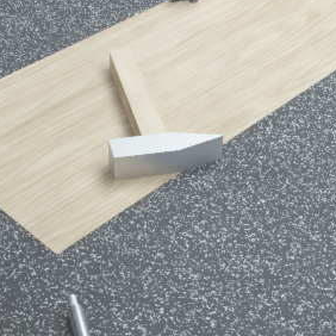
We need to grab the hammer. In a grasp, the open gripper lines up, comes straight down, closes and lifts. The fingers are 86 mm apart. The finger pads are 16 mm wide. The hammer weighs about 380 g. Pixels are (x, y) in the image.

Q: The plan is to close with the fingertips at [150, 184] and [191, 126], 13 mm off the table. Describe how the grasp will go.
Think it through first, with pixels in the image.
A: Way in: clear.
The fingers overlap it by 11 mm from their tips.
Width at the pads: 36 mm
Once gripped, the pads press on it about 5° from head-on.
Weight: about 380 g
Center of mass: [154, 148], 16 mm horizontally from the middle of where it's gripped
The pads can hold that.
Answer: It's held firmly, and lifts cleanly.
